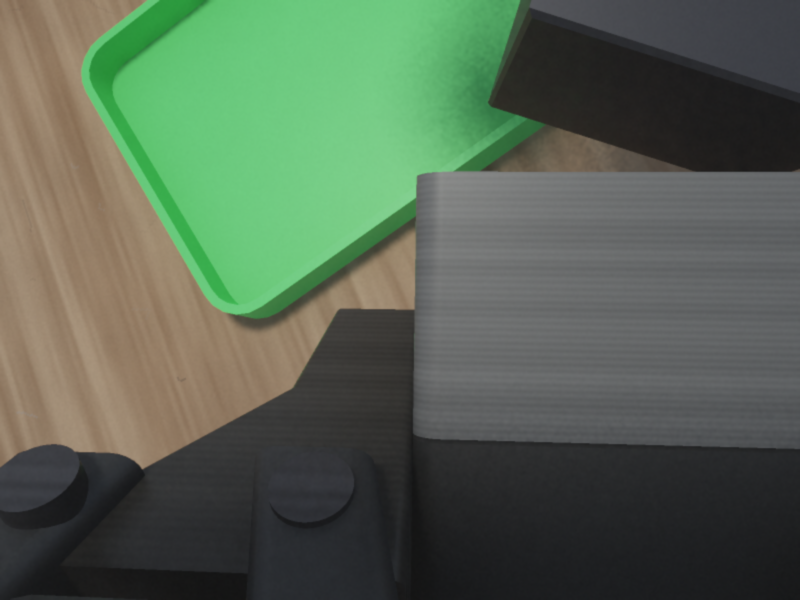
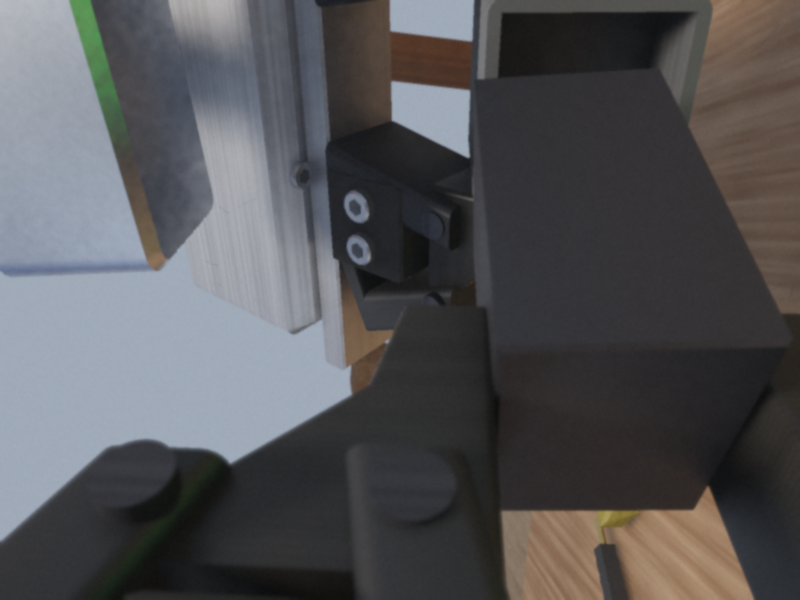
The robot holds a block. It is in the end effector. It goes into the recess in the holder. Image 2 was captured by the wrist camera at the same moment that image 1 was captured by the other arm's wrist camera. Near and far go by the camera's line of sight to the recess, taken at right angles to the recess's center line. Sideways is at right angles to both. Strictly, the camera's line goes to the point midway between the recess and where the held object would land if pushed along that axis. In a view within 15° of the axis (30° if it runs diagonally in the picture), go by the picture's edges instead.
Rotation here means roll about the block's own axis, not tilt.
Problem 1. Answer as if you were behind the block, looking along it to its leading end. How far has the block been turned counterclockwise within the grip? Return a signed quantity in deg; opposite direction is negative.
3.0

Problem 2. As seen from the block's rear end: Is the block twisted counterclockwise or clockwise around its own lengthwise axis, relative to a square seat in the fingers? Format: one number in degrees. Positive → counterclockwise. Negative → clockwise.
3.0
